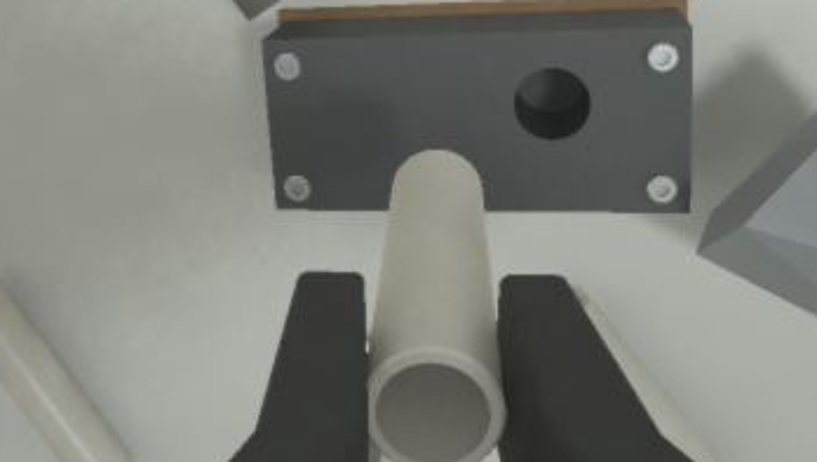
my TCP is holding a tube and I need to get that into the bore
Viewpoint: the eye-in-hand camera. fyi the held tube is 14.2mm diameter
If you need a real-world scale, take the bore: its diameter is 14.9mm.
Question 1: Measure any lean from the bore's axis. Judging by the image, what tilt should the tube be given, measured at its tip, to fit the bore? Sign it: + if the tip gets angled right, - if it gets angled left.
5°

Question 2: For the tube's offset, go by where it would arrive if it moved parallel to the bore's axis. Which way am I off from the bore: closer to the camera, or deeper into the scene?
Deeper into the scene.

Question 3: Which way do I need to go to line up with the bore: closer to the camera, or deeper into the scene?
Closer to the camera.

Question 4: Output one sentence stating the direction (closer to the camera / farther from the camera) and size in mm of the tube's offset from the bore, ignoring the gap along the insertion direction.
The tube is 4.5 mm farther from the camera.

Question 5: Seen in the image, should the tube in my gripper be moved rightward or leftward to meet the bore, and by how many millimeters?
Rightward, 18.0 mm

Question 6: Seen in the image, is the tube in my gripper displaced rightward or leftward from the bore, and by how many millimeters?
Leftward, 18.0 mm
